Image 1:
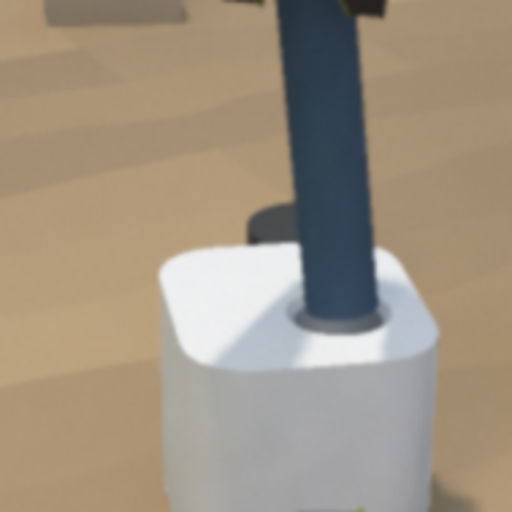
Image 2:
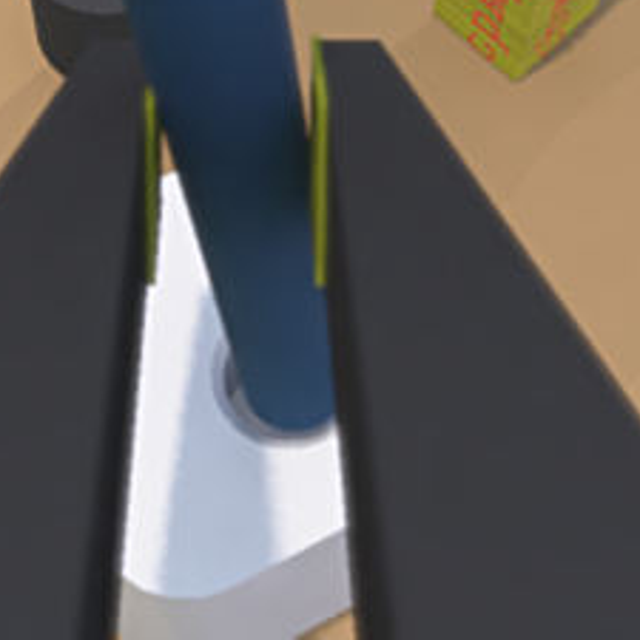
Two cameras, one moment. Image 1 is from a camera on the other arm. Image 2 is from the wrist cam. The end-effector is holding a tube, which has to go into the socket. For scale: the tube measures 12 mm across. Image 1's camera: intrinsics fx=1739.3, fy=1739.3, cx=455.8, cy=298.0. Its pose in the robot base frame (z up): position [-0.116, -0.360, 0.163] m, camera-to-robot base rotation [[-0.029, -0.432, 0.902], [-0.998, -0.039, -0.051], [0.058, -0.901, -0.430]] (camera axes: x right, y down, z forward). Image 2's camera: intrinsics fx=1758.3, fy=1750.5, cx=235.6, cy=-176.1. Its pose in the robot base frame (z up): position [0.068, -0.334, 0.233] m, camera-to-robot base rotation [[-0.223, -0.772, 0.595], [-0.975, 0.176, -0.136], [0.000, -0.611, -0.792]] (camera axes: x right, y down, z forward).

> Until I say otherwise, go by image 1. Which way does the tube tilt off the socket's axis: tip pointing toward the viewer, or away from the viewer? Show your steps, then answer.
If it were straight, the tube would be seen about 64° from end-on
It's seen about 66° from end-on
Its top leans 66 - 64 = 2° away from the viewer, so its tip points toward the viewer
Answer: Toward

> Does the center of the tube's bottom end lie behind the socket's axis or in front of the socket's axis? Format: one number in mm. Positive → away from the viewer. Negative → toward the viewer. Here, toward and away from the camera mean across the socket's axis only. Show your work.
Image 1: tip at [341, 305], socket at [339, 312]
Image 2: tip at [295, 378], socket at [287, 372]
Let g be the gap along the axis, d the offset away from image 1's camera, and s the offset to the right in image 1
s ≈ 0.4 mm
In image 1 it looks 1.1 mm out along the axis: 0.9 g + 0.44 d = 1.1
In image 2 it looks -0.6 mm out along the axis: 0.35 g + 0.89 d + 0.3 s = -0.6
Solving: g = 2.0 mm, d = -1.6 mm
Answer: -1.6
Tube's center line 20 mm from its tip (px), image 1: [331, 188]
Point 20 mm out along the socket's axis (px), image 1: [342, 197]
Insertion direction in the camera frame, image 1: [-0.06, 0.90, 0.43]
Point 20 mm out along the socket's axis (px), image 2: [291, 302]
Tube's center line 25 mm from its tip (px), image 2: [273, 288]
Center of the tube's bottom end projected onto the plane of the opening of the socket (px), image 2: [294, 384]
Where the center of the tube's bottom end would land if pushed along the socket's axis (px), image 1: [341, 316]

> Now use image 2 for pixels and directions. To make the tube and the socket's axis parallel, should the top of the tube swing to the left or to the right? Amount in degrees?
6° right

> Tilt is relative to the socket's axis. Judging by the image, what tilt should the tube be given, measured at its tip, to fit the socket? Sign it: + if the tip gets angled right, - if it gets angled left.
-6°
